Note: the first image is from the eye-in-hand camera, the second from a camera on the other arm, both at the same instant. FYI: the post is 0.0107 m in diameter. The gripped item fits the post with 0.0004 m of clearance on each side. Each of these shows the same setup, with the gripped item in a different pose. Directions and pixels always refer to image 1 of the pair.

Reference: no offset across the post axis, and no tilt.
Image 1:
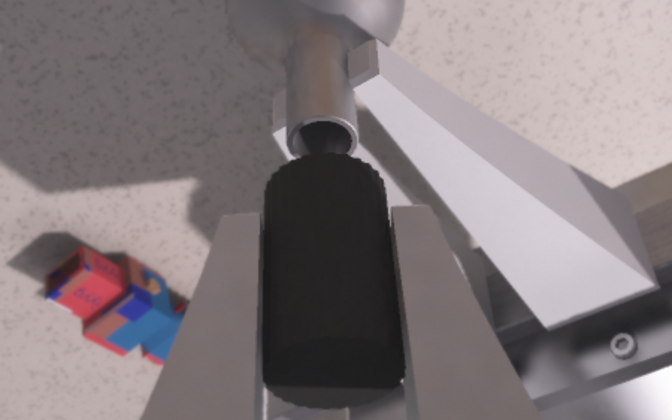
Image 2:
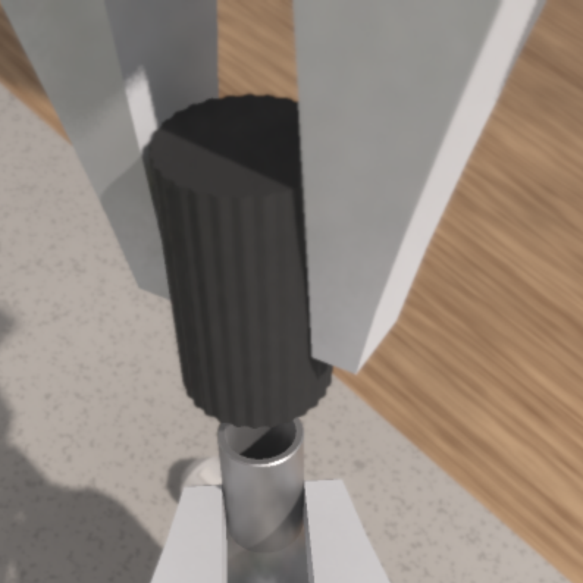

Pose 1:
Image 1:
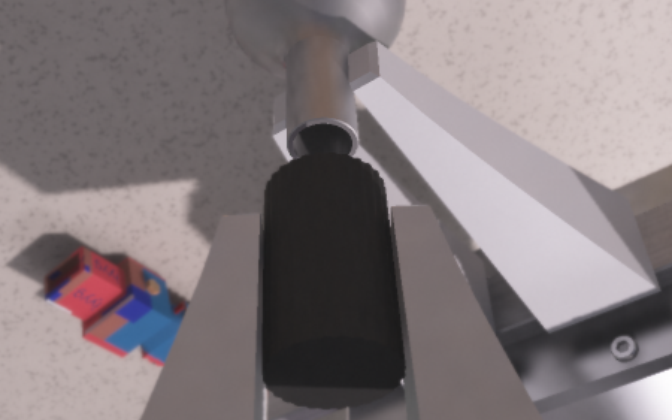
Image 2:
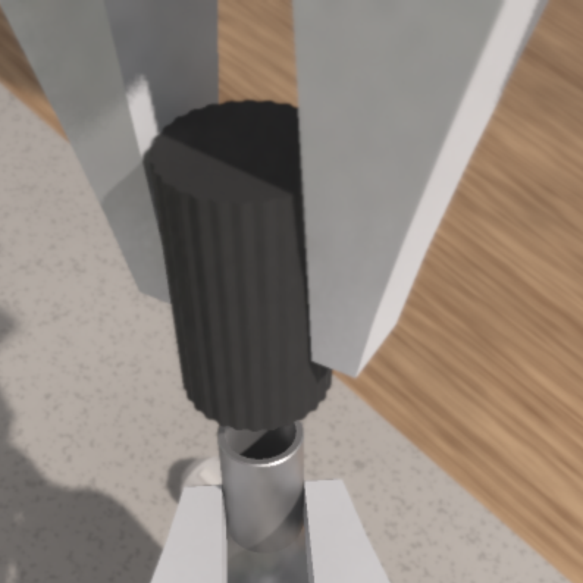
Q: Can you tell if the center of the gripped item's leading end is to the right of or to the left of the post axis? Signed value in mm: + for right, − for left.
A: 0

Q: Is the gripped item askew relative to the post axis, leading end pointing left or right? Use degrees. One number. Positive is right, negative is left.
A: 0

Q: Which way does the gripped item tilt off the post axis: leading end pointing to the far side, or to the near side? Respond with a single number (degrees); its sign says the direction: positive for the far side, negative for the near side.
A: 0
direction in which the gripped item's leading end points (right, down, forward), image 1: [-0.05, -0.74, 0.67]

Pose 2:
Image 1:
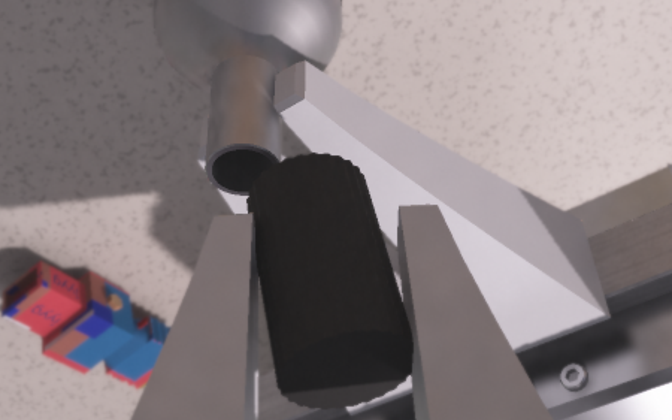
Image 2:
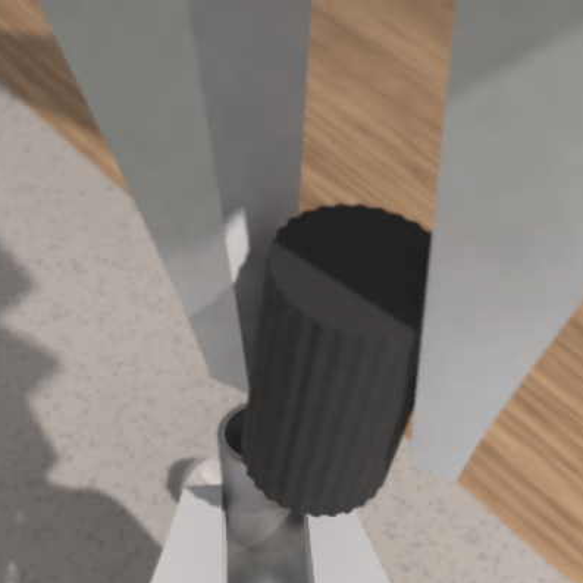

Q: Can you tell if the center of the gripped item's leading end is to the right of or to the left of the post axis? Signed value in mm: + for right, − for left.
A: 9

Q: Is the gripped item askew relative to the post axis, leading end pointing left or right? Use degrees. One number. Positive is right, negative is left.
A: -9

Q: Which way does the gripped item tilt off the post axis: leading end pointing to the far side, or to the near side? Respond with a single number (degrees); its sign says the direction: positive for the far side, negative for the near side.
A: 1
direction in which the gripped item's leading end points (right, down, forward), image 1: [-0.20, -0.71, 0.67]

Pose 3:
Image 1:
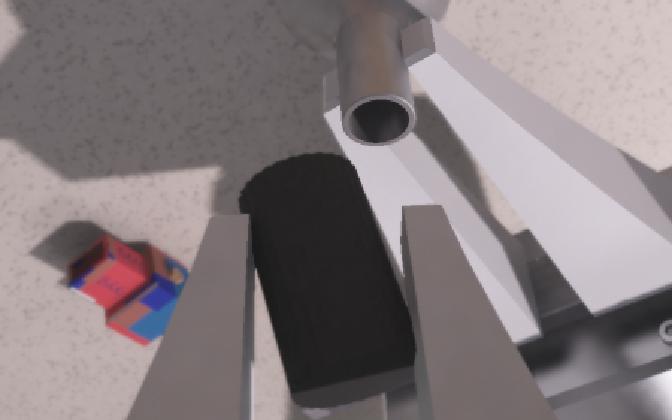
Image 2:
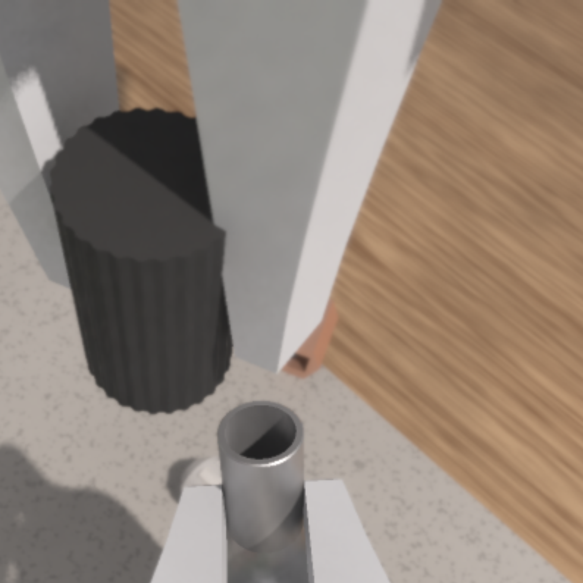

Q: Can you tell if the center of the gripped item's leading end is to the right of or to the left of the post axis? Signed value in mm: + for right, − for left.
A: -12

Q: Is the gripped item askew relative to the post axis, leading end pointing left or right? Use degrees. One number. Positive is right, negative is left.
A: -13

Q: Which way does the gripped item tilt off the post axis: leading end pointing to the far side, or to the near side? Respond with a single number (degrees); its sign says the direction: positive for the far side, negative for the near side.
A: -10
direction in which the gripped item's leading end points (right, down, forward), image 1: [-0.29, -0.81, 0.51]

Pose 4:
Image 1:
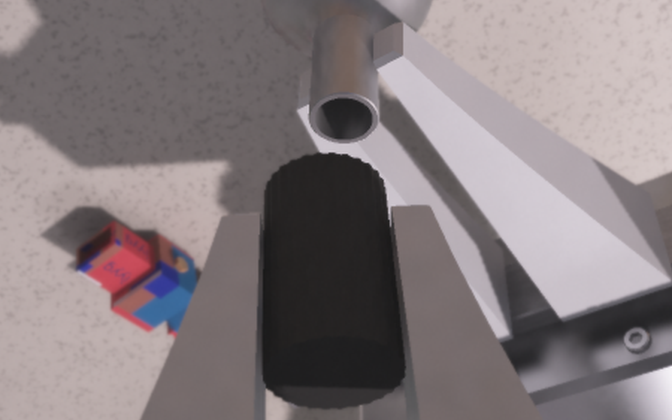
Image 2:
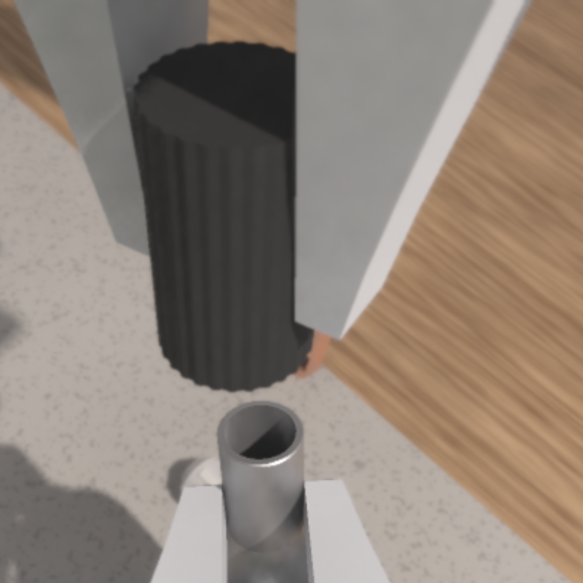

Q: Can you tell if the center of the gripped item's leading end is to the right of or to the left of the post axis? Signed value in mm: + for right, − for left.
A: -2

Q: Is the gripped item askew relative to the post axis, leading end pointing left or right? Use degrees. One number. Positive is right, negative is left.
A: -4

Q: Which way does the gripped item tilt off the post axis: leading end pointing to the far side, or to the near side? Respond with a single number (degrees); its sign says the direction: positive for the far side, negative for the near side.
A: 0
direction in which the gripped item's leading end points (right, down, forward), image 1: [-0.05, -0.74, 0.67]

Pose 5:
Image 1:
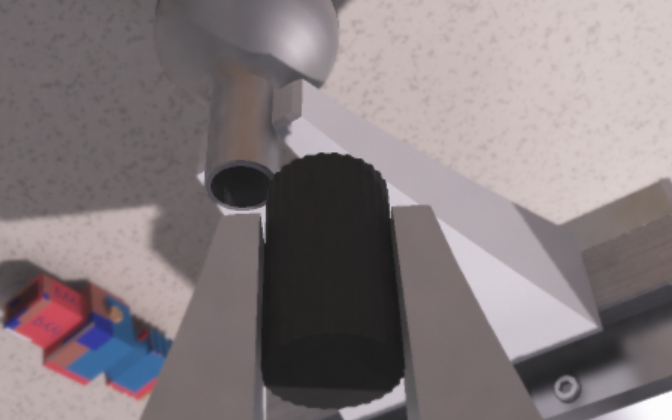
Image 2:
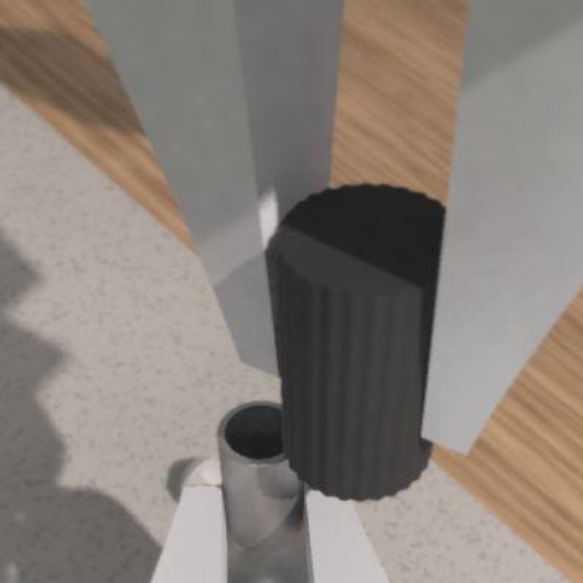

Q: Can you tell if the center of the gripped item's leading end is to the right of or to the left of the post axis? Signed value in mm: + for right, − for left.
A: 12

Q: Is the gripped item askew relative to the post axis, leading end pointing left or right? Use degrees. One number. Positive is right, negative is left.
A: 1

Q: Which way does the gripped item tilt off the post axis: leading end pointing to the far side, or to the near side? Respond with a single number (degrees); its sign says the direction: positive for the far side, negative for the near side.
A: 0
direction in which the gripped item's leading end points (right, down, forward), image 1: [-0.03, -0.72, 0.69]
